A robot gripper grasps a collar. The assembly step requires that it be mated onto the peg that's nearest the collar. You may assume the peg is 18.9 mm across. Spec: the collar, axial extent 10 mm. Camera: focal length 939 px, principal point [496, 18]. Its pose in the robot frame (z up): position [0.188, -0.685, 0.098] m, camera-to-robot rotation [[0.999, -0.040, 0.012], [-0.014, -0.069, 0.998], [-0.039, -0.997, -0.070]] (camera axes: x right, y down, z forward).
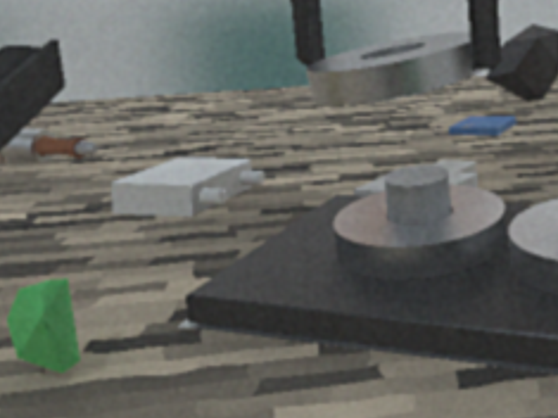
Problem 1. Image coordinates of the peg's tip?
[416, 175]
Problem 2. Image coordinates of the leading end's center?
[399, 83]
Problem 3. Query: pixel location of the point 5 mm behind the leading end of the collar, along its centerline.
[396, 66]
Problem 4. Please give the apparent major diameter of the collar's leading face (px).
174 px
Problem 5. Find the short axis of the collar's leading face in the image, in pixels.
27 px
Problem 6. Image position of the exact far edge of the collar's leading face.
[399, 70]
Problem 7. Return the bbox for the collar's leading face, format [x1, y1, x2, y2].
[313, 62, 484, 106]
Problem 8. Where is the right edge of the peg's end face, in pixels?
[448, 171]
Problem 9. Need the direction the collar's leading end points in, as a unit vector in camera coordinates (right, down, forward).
[0.18, 0.98, 0.11]
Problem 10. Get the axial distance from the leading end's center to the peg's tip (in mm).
27.3 mm
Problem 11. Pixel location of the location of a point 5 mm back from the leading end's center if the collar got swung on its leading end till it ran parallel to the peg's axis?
[397, 66]
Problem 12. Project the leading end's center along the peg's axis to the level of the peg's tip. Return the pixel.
[407, 173]
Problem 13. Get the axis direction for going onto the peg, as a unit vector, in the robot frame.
[0.03, 0.08, -1.00]
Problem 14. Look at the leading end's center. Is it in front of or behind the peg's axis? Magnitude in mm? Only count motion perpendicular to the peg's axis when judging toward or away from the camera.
Hard to tell from this view: somewhere between 1.0 mm behind and 11.0 mm behind. A closer look or another angle would help.
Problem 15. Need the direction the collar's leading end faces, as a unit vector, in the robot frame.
[0.15, 0.04, -0.99]
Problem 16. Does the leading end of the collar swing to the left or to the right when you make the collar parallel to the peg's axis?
Left
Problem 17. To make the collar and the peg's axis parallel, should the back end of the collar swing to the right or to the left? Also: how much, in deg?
Right, 6 degrees
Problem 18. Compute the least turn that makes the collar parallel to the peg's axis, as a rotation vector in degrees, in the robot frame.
[3, 7, 1]
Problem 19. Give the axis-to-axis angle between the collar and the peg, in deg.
7 degrees
